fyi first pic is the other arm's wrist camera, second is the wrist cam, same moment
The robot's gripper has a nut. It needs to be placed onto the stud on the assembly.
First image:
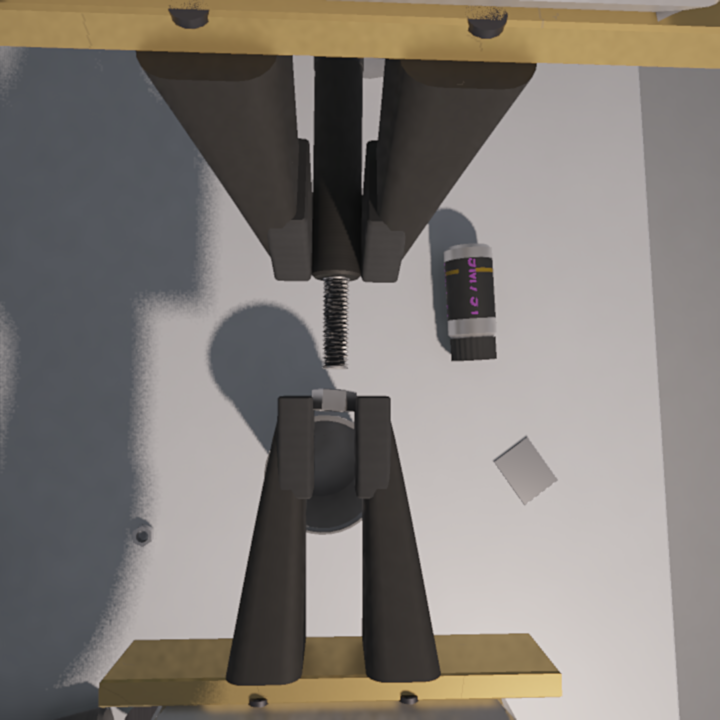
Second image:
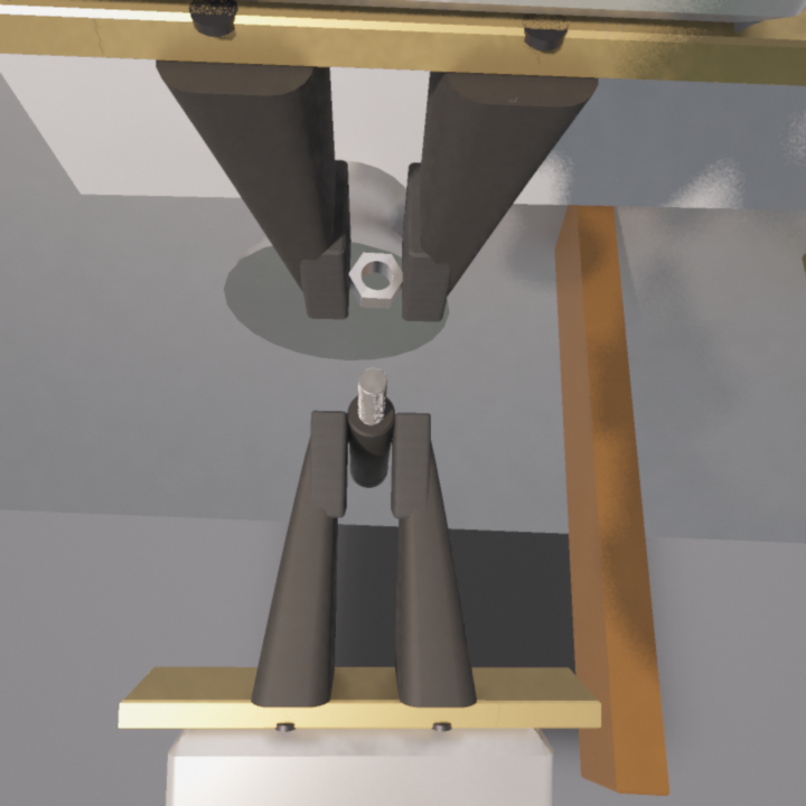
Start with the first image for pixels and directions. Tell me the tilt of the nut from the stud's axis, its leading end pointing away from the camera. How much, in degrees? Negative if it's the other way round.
4
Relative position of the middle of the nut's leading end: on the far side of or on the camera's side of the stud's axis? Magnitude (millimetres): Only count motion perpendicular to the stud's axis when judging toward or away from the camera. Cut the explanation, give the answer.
far side, 18.8 mm
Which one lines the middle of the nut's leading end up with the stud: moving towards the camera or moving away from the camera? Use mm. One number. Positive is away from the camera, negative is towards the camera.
-18.8
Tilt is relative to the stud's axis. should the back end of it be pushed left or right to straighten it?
right
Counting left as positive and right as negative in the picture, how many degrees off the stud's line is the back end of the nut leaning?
3°
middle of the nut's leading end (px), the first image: (334, 390)
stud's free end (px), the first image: (335, 368)
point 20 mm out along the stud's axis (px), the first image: (334, 461)
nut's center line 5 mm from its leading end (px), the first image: (333, 410)
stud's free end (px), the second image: (372, 380)
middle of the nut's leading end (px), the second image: (375, 286)
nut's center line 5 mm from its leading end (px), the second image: (377, 275)
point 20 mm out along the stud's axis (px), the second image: (374, 338)
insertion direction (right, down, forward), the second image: [-0.06, 0.34, 0.94]
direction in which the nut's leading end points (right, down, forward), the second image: [-0.10, 0.28, 0.96]
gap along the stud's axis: 4.4 mm
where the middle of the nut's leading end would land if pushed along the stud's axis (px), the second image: (374, 297)
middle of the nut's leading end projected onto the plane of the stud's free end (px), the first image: (334, 372)
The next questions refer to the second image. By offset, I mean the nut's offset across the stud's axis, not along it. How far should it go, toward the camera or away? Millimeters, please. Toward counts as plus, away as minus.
+18.8 mm
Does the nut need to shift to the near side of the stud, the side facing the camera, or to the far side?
near
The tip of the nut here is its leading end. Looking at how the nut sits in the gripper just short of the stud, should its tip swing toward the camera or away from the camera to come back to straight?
Its tip should swing 3° toward the camera.
